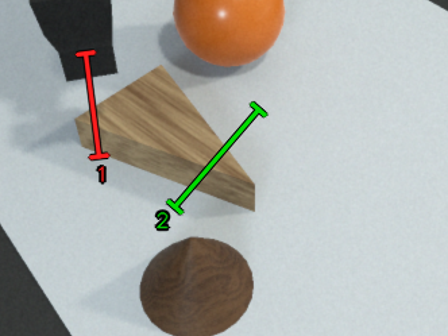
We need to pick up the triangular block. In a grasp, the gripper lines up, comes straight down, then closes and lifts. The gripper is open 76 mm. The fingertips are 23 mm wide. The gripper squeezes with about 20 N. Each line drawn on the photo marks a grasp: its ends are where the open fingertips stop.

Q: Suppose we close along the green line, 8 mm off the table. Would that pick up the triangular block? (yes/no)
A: yes
